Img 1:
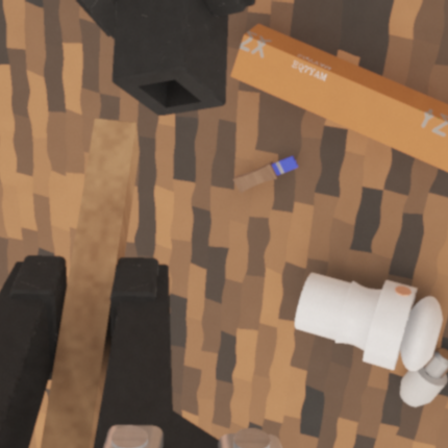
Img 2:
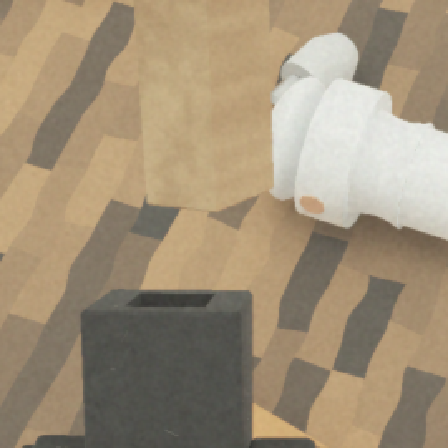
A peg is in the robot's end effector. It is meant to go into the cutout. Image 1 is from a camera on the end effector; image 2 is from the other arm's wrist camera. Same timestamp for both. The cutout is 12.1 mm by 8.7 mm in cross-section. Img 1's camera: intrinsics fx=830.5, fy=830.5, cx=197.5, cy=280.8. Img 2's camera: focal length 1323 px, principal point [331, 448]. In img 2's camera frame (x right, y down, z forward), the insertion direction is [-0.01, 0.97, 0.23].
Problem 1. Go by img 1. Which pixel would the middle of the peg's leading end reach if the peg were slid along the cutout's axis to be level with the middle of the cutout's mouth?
[121, 79]
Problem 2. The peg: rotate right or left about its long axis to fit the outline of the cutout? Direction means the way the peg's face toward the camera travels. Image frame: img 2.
Right
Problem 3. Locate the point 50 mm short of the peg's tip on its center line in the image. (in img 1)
[80, 380]
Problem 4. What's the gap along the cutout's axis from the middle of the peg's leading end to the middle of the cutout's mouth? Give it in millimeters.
12 mm
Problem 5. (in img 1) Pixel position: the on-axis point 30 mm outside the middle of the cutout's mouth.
[163, 234]
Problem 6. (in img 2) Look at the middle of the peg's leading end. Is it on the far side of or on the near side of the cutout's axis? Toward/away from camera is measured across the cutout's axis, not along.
Near side
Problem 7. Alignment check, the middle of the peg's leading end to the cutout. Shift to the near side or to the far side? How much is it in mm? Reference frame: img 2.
Far side, 11 mm
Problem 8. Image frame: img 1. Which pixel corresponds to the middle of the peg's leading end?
[117, 134]
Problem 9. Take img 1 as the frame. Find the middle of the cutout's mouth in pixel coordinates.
[170, 94]
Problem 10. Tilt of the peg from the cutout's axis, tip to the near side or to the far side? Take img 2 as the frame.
Far side
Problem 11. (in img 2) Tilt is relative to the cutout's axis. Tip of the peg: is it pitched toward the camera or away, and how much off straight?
Away, 10.2°
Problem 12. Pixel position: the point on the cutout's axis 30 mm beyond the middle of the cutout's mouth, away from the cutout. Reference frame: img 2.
[166, 17]
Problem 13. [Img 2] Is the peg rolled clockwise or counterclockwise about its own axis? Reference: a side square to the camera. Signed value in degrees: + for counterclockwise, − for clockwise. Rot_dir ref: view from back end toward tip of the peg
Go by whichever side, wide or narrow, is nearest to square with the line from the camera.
-32.6
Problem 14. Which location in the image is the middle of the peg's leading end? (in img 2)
[212, 197]
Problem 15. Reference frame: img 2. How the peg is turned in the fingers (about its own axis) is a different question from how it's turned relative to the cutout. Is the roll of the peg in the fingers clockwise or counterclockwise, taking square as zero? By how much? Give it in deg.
Clockwise, 0.1 degrees
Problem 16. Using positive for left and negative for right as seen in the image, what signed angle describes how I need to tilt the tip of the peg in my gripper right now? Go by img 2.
2.1°
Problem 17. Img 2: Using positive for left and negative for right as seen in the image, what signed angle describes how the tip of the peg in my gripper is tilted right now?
-2.1°
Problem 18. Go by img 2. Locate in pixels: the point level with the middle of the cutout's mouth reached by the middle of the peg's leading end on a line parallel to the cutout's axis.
[213, 312]
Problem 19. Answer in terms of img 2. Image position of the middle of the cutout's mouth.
[171, 299]
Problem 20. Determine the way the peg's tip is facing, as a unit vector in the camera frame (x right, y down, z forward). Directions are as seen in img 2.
[0.01, 0.91, 0.40]
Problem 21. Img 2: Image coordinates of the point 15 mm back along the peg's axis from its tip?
[204, 44]
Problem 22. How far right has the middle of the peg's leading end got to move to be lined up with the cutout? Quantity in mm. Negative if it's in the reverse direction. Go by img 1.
+10
